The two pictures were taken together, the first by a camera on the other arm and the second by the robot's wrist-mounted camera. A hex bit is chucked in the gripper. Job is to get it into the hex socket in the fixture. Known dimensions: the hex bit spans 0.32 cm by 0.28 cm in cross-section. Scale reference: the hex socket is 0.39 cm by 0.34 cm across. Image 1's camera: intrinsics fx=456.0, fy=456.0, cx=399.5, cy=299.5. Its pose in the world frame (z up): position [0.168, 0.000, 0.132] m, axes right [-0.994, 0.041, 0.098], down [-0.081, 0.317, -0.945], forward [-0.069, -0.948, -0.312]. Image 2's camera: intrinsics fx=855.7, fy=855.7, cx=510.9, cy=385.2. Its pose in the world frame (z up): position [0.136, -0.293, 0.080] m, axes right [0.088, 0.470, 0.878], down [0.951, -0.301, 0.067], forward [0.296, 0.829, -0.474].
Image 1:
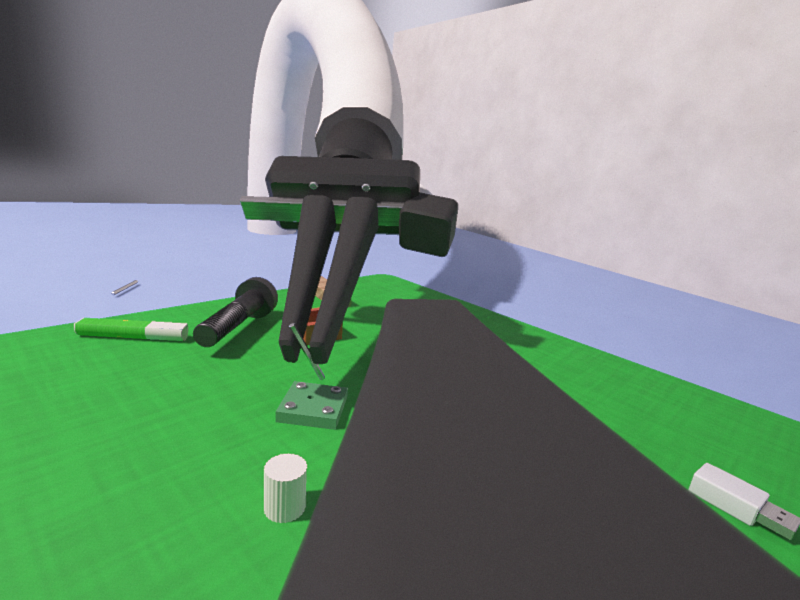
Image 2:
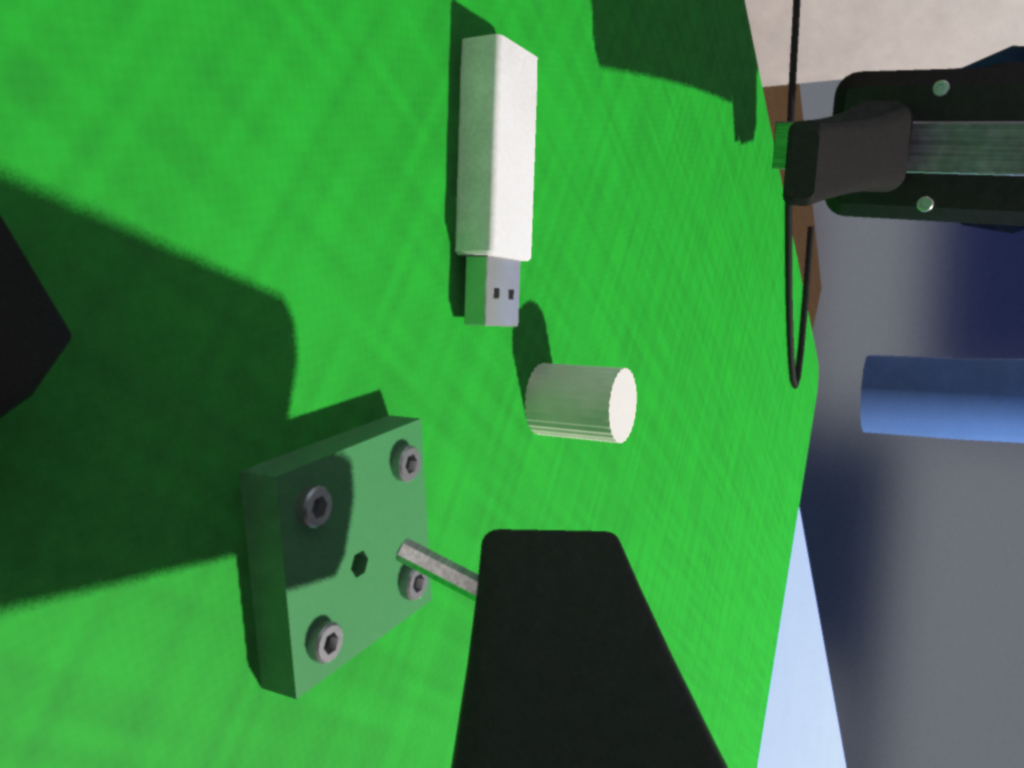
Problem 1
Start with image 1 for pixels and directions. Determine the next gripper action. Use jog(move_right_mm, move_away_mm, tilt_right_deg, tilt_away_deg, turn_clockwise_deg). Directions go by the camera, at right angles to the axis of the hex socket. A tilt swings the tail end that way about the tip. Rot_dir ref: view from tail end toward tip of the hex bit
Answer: jog(-5.8, -2.1, 27, 8, 0)
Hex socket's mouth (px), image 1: (310, 397)
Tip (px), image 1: (322, 378)
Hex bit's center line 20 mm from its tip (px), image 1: (305, 349)
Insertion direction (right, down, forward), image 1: [-0.10, 0.95, 0.31]
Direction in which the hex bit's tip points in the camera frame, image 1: [0.35, 0.81, 0.47]
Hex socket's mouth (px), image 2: (359, 564)
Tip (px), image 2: (400, 548)
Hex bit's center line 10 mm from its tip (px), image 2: (468, 583)
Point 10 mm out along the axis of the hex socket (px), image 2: (418, 576)
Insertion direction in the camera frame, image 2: [-0.88, -0.07, 0.47]
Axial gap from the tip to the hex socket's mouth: 9.8 mm
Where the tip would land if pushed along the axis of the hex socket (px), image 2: (341, 537)
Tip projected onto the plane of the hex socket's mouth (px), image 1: (321, 395)
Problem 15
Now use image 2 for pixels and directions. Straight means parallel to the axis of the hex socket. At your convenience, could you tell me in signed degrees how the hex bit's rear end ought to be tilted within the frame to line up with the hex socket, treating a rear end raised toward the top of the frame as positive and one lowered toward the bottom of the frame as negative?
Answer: +15.7°
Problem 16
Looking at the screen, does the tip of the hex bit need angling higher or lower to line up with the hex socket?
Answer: Lower
